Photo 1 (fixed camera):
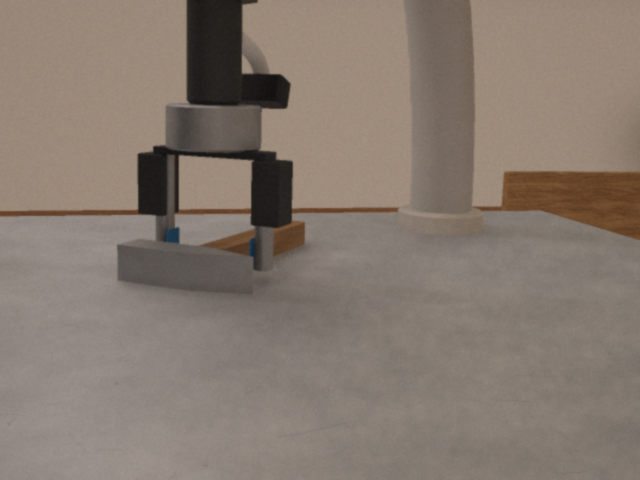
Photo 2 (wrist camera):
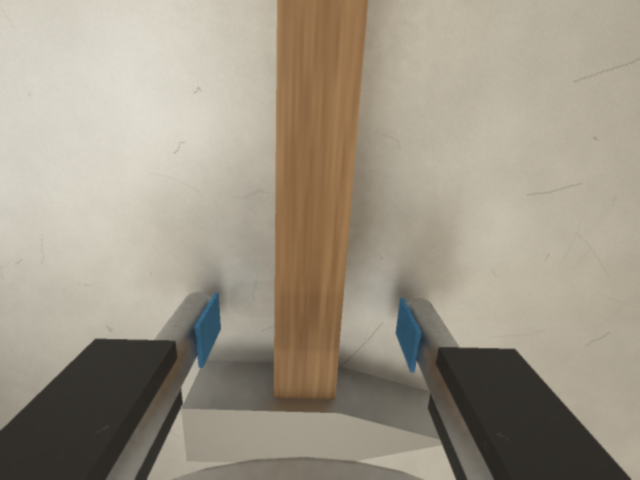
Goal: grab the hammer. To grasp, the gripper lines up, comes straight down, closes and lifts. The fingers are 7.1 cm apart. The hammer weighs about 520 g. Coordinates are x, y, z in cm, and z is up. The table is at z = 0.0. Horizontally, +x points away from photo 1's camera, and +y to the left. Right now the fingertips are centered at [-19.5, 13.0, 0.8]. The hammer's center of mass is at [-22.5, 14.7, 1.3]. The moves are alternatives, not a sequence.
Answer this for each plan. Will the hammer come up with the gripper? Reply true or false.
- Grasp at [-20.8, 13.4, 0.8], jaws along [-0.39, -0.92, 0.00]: true
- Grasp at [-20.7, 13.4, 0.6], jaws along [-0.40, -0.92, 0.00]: true
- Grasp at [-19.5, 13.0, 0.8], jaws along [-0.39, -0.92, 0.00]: true
